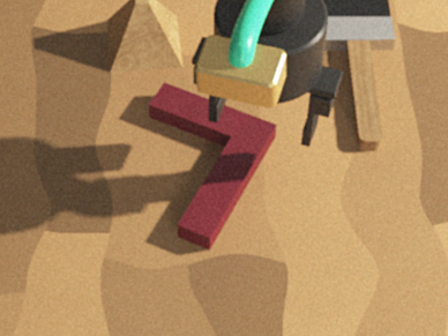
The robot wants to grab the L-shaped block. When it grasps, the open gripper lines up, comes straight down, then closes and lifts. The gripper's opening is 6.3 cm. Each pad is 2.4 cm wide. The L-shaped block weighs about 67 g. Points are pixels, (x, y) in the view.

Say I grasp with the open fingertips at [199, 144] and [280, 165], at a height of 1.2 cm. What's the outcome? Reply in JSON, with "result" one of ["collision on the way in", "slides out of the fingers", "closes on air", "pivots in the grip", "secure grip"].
{"result": "secure grip"}
